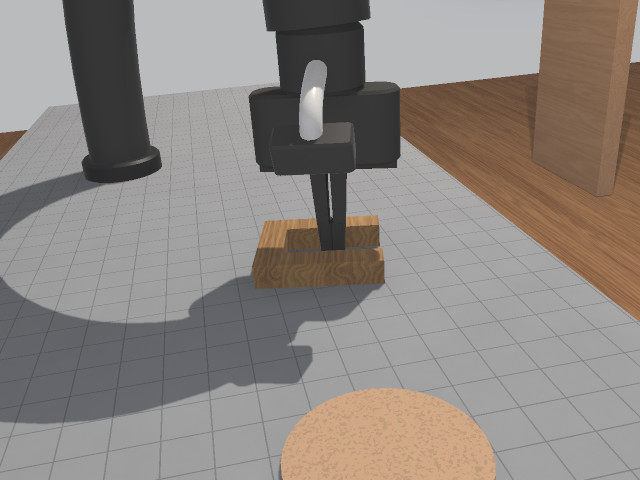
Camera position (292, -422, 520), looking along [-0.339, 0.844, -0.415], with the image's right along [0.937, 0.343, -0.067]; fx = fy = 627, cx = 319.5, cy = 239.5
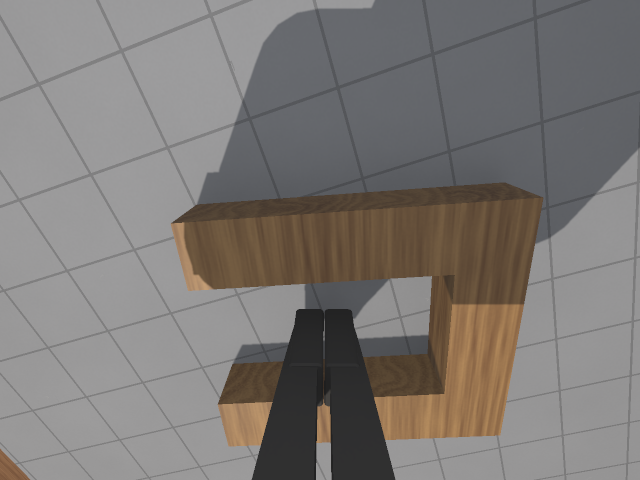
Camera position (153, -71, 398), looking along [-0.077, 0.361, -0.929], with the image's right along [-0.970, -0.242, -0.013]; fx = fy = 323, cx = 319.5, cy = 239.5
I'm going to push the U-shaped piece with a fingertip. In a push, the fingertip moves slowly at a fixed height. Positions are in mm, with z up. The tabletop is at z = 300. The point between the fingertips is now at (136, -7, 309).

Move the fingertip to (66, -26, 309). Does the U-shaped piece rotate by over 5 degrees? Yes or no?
No

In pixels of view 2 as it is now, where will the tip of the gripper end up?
(546, 324)

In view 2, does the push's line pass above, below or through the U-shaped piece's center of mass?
Through it

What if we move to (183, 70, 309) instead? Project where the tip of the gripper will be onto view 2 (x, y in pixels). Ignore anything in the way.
(167, 453)

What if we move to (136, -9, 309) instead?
(325, 321)
